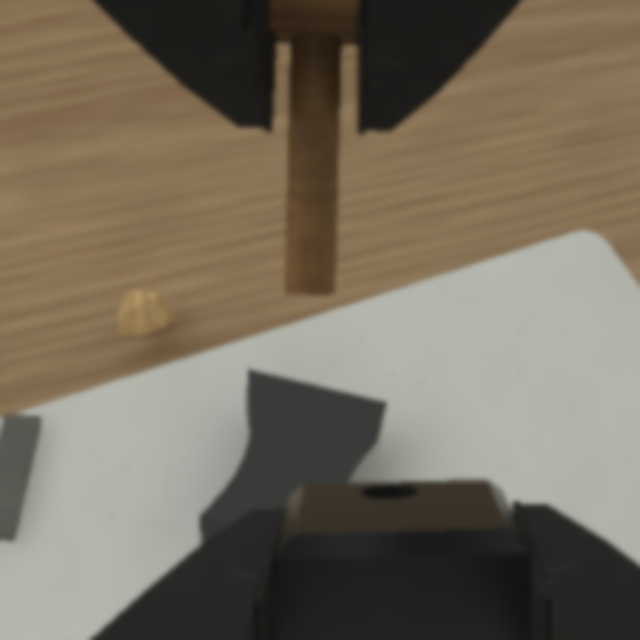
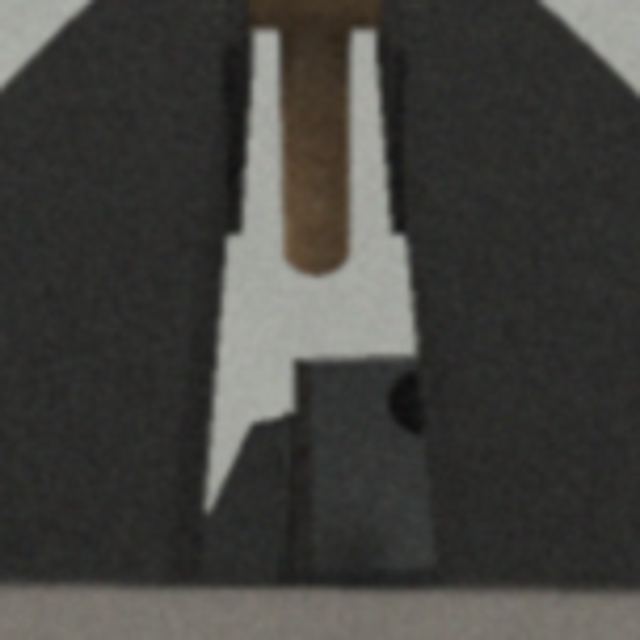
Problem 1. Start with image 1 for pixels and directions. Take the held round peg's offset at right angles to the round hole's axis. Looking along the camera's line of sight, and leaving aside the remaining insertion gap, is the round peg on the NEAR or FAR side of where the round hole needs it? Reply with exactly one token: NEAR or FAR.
NEAR
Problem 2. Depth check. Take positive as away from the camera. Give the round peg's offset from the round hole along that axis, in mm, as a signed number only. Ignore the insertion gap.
-1
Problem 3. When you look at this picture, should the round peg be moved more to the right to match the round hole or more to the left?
right
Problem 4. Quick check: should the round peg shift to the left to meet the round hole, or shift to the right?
It should shift to the right.
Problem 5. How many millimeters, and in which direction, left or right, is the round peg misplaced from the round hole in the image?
10 mm, left
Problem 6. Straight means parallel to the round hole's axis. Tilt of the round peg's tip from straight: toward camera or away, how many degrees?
Toward, 2°
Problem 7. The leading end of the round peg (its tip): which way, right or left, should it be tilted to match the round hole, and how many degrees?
Right, 3°
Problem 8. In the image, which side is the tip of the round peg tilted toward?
Left
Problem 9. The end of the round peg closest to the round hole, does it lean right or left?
It leans left.
